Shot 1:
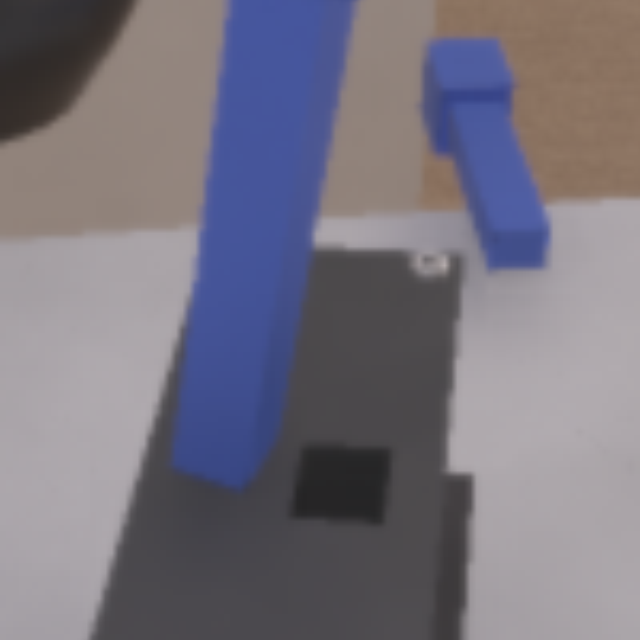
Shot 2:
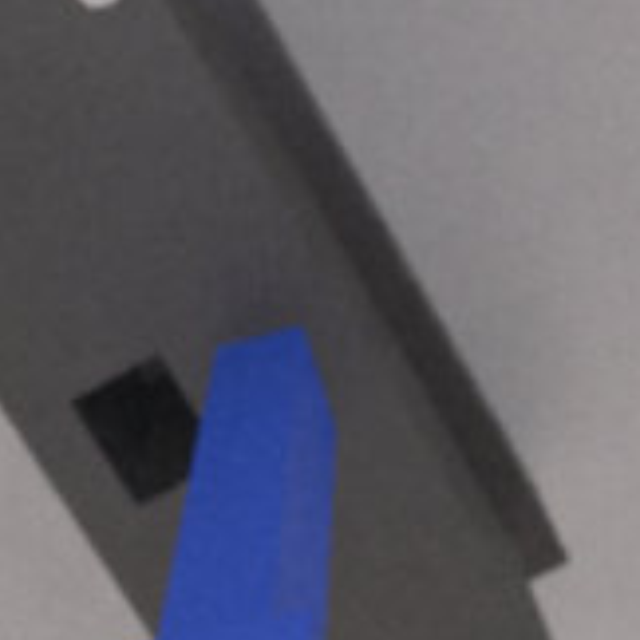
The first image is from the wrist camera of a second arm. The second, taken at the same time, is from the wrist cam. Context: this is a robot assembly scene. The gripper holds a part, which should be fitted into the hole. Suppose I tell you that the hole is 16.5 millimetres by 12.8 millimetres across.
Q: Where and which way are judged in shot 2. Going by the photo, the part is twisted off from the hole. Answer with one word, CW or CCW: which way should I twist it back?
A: CCW
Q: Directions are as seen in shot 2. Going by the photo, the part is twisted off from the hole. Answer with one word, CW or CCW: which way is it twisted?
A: CW
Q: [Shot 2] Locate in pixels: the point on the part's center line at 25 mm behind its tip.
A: [264, 486]
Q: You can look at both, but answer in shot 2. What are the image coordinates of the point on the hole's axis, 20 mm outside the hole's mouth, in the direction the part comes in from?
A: [143, 495]
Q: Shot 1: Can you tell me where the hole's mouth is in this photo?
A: [342, 482]
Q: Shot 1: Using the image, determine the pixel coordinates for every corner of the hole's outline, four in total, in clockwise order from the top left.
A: [303, 443], [392, 449], [383, 524], [289, 517]
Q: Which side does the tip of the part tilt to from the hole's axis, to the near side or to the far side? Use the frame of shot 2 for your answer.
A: Near side
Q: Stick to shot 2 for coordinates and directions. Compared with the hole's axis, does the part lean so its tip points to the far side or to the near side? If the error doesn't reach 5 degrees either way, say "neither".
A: Near side
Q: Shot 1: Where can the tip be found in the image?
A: [224, 455]
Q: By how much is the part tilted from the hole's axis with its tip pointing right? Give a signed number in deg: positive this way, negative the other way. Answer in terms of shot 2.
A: 6
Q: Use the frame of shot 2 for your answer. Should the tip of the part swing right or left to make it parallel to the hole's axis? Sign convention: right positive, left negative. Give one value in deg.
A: -6
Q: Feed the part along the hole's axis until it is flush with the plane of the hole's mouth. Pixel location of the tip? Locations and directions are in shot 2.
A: [276, 382]
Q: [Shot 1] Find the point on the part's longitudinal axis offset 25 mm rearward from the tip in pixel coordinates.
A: [248, 297]
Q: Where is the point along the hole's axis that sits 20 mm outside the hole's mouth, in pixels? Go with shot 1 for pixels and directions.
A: [347, 359]
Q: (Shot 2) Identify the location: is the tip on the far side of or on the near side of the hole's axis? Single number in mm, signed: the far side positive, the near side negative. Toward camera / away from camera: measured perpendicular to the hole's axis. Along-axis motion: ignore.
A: -6.0
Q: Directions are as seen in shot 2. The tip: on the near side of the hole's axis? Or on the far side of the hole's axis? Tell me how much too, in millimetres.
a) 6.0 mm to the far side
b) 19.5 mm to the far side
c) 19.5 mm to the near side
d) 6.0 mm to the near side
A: d
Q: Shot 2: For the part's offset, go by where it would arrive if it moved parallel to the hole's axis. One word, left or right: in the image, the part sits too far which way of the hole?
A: right
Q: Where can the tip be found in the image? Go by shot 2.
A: [277, 386]
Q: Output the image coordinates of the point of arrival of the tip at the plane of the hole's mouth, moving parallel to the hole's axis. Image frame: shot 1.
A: [224, 463]
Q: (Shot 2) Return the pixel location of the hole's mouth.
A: [147, 431]
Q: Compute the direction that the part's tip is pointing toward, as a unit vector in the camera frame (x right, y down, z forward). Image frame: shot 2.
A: [0.10, -0.41, 0.91]
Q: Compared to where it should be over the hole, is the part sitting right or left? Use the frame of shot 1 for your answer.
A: left
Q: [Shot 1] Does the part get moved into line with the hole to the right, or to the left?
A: right
